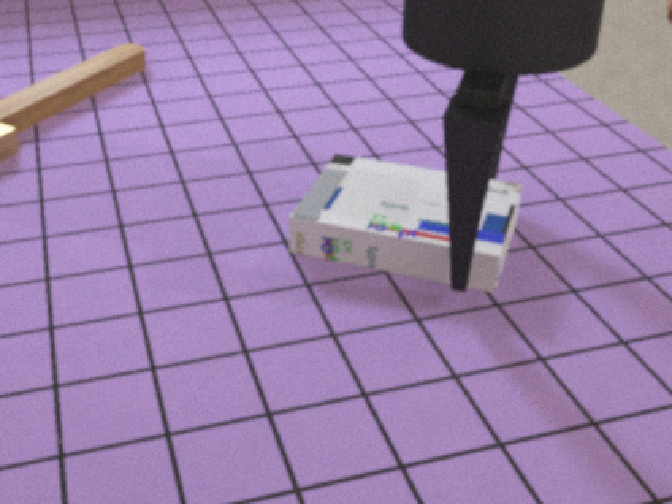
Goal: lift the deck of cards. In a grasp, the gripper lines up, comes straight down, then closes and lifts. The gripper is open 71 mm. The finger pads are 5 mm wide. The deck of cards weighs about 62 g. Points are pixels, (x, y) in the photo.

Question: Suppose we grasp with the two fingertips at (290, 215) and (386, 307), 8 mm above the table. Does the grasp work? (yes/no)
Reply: no
